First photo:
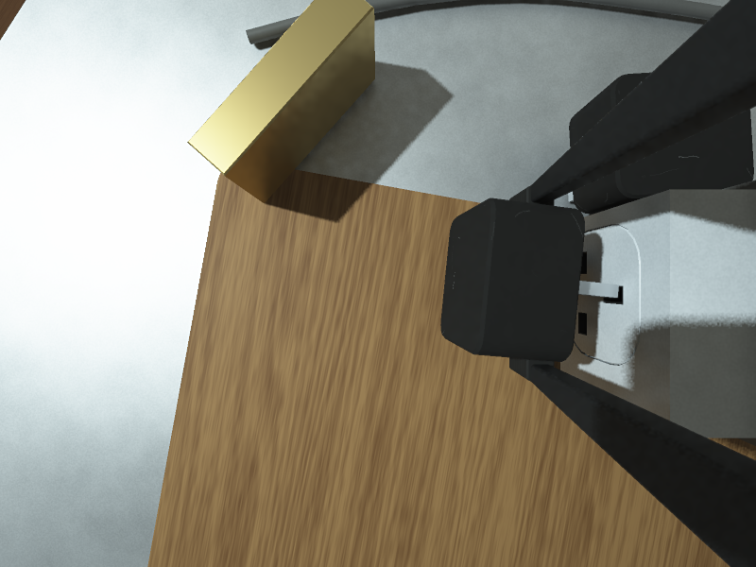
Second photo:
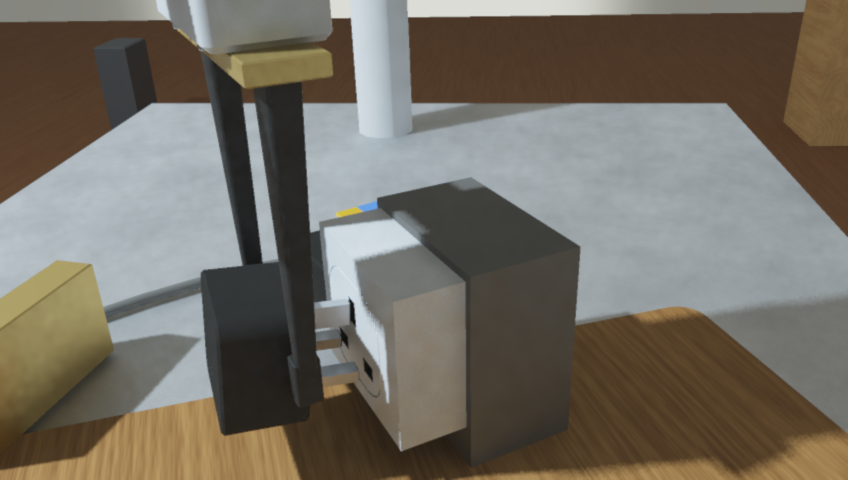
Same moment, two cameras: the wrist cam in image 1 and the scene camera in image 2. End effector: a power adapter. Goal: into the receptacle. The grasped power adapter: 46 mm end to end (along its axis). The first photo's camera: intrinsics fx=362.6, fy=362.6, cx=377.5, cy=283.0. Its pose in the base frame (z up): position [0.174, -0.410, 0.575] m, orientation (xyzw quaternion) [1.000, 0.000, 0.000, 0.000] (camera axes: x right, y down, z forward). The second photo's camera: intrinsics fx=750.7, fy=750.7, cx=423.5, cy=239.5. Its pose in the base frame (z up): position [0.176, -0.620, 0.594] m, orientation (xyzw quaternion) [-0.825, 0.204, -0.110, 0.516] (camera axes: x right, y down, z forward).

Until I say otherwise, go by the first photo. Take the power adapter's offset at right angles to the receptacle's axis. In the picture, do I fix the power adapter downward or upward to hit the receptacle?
Fix it downward in the picture.

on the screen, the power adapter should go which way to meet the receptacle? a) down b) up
a

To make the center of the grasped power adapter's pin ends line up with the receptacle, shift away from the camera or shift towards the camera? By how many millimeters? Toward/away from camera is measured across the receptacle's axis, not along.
0 mm

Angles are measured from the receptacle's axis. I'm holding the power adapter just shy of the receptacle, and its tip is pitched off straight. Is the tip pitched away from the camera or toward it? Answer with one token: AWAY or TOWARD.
AWAY

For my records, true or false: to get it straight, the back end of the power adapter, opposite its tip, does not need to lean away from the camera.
False

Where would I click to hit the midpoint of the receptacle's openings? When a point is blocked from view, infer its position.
[598, 294]

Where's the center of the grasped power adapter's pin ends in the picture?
[593, 290]

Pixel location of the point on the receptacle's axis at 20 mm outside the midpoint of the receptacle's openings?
[539, 294]

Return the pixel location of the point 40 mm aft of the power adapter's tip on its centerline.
[480, 278]

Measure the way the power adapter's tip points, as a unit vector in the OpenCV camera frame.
[0.99, 0.10, 0.10]

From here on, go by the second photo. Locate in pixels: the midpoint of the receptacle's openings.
[353, 330]

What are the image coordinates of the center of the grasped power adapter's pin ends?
[348, 330]

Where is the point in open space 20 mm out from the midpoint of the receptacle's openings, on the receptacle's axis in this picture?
[298, 346]

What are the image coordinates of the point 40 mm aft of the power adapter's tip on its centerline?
[230, 347]

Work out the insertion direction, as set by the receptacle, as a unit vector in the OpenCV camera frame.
[0.89, -0.22, 0.39]

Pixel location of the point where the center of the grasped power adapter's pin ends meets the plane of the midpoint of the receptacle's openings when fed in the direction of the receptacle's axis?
[352, 329]

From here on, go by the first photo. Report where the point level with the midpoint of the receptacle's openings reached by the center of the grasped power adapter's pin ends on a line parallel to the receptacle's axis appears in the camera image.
[597, 290]
